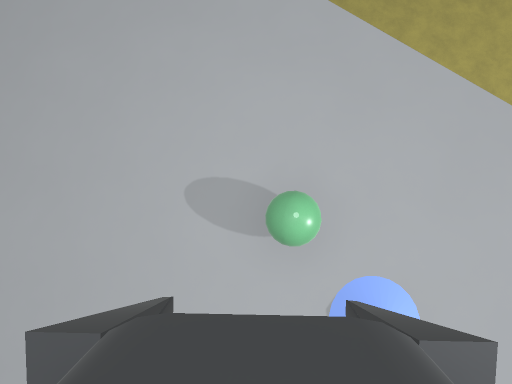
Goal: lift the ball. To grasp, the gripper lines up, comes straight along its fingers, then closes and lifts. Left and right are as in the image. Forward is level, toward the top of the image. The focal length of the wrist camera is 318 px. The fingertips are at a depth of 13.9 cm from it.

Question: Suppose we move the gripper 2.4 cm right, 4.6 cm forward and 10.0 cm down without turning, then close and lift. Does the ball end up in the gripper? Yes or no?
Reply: Yes
